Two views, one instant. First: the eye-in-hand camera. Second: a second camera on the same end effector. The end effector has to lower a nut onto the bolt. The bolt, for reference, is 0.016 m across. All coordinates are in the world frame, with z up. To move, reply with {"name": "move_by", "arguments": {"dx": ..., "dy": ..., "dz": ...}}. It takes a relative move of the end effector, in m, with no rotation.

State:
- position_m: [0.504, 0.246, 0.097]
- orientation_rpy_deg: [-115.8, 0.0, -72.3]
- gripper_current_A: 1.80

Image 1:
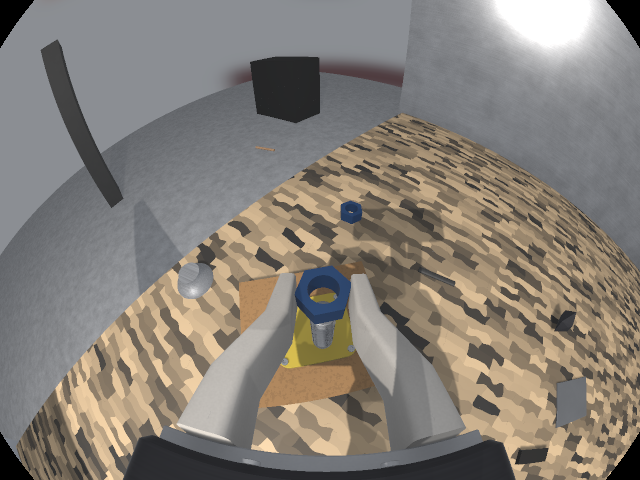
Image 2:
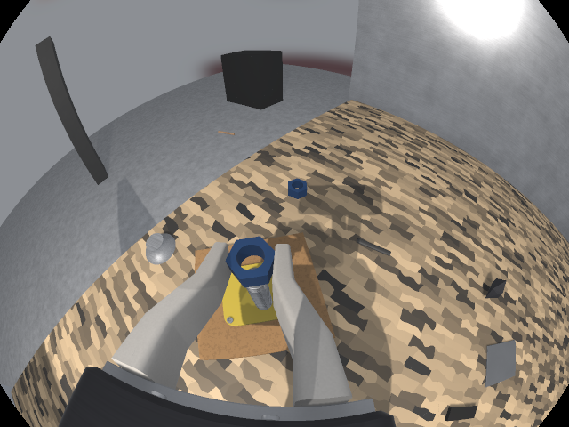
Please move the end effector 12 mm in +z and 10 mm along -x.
{"name": "move_by", "arguments": {"dx": -0.010, "dy": 0.000, "dz": 0.012}}
